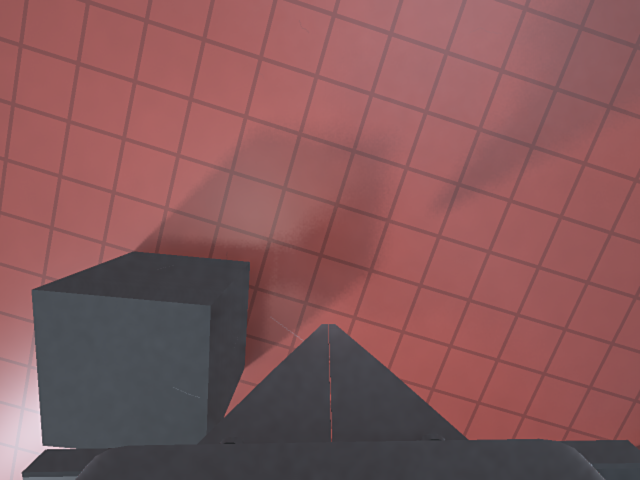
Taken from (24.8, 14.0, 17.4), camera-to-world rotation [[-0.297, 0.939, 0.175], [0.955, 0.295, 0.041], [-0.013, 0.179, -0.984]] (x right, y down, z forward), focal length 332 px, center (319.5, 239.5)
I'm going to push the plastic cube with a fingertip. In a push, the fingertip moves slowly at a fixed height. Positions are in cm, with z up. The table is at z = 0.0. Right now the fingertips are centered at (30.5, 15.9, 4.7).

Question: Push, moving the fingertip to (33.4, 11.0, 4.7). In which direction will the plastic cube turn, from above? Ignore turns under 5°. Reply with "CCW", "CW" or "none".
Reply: none

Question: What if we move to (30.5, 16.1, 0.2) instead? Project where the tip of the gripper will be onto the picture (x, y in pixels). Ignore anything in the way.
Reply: (330, 292)
